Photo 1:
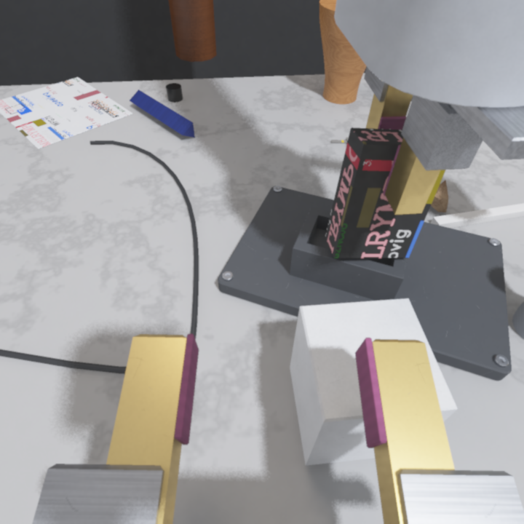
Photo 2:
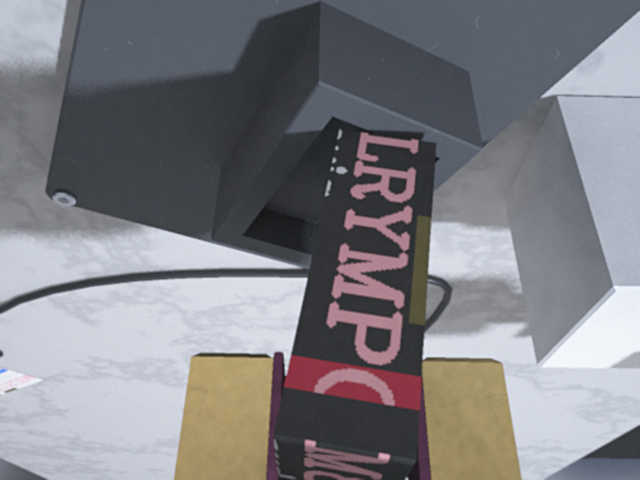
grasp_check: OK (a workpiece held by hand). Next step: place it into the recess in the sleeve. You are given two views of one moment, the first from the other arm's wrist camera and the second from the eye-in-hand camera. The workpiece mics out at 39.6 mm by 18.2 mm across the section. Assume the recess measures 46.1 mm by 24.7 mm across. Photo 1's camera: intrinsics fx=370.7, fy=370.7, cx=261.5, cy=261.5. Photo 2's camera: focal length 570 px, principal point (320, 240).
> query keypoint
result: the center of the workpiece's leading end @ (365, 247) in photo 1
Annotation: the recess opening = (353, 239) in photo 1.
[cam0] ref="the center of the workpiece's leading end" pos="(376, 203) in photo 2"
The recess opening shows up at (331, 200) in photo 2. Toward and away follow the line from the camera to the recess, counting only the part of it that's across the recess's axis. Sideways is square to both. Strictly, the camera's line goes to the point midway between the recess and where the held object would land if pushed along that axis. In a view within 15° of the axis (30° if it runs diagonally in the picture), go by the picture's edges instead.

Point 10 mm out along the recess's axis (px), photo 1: (357, 225)
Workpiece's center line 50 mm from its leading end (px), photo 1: (395, 156)
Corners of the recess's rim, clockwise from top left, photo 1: (318, 215), (399, 235), (393, 266), (306, 243)
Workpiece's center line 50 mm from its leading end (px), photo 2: (343, 433)
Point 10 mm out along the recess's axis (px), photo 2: (331, 238)
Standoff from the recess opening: 3 mm
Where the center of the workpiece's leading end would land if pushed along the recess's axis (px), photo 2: (375, 192)
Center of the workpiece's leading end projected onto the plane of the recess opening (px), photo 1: (364, 251)
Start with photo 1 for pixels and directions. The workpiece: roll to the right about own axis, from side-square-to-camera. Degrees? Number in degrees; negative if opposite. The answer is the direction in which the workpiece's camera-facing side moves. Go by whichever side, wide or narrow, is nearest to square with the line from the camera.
28
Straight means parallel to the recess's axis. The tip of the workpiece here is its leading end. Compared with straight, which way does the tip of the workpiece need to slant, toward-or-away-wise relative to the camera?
Away from the camera
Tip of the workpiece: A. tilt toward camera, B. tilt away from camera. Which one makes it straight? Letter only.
B
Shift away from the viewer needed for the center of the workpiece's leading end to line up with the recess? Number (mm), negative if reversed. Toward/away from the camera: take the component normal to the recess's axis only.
7
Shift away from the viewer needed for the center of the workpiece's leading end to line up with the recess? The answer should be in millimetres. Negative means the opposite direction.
7
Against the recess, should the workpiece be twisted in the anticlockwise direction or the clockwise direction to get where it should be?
clockwise
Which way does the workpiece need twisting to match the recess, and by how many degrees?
Clockwise, 26°
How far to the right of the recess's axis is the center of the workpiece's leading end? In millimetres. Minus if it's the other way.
7
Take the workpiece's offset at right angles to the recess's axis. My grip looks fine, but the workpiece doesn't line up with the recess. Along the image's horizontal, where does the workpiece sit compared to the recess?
To the right of it.
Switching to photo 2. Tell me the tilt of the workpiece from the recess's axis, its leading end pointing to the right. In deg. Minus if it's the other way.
8
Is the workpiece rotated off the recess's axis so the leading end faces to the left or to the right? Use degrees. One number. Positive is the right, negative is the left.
8
